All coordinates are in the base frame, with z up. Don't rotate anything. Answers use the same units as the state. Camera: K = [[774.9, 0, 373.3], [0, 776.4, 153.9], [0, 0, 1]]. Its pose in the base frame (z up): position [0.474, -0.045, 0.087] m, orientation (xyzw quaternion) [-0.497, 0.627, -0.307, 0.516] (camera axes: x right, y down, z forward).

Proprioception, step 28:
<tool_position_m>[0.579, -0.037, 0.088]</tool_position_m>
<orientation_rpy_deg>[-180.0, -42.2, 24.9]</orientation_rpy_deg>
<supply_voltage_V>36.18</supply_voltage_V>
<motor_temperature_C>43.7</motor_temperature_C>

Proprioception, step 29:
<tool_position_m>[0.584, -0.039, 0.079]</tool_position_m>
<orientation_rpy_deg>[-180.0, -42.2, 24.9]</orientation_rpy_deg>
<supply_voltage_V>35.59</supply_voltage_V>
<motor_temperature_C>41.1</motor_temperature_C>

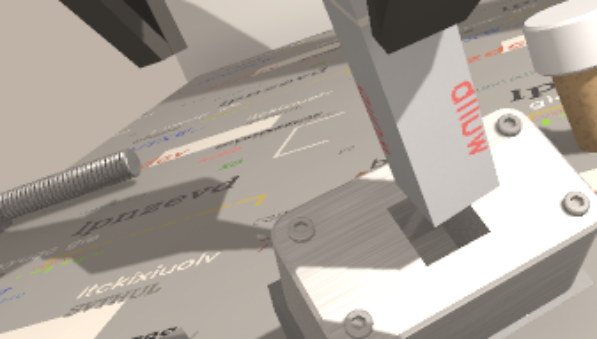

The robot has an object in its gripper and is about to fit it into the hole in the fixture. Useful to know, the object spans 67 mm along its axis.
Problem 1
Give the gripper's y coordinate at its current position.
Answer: -0.039

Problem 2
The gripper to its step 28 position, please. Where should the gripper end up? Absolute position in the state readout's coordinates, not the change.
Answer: [0.579, -0.037, 0.088]
